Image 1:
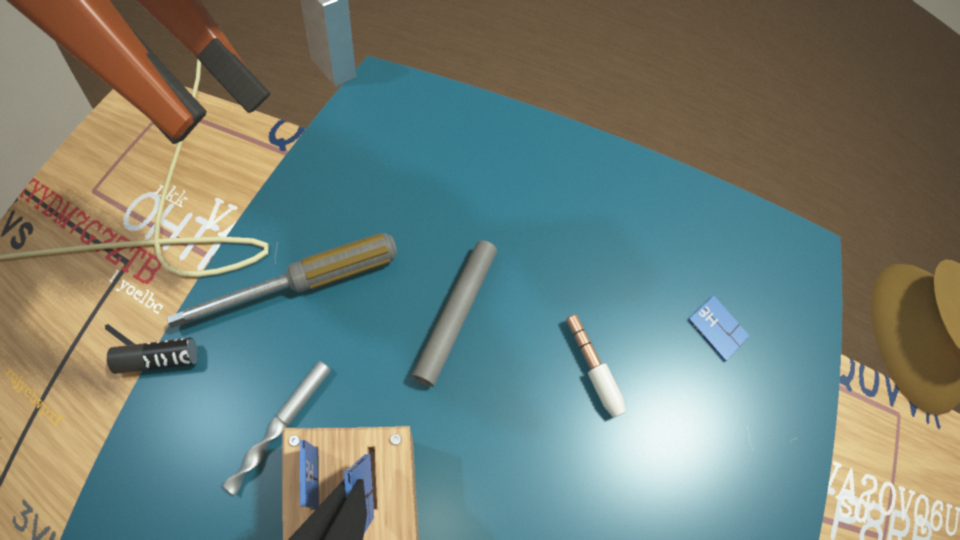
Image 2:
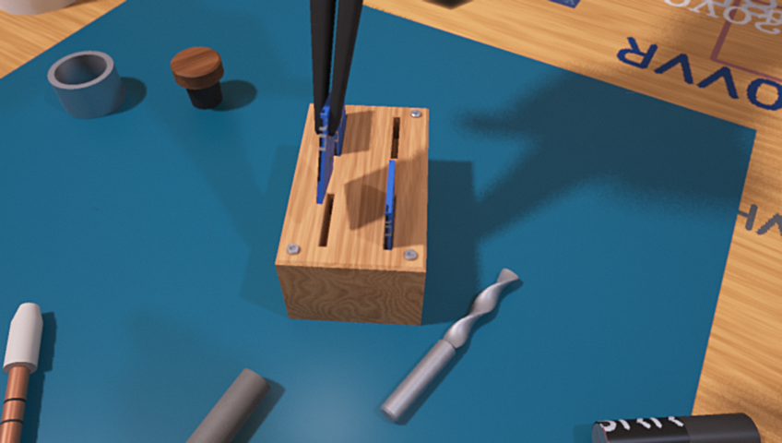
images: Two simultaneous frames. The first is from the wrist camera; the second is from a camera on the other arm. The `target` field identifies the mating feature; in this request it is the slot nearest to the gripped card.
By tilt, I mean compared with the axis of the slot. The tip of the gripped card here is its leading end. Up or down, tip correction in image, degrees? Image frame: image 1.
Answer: Down 19°

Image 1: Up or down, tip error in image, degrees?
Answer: Up 19°

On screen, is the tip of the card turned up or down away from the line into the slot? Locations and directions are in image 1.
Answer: up

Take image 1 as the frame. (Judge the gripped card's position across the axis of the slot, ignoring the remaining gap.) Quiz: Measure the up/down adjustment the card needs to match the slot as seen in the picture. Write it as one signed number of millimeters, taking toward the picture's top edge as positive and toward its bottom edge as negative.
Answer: +4.3 mm

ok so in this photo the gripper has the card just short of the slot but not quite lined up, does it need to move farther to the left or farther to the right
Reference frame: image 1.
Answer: farther to the left

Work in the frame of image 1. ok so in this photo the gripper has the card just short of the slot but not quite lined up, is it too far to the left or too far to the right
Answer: too far to the right

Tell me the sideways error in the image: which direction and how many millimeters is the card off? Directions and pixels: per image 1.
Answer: Right, 0.6 mm

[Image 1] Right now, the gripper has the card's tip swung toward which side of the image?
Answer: Right

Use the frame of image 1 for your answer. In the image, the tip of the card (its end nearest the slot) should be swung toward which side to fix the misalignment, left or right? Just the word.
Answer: left

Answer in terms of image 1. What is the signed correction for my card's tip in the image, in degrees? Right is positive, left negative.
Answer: -3°

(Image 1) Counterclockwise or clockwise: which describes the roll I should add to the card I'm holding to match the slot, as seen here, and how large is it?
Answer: Counterclockwise, 2°.
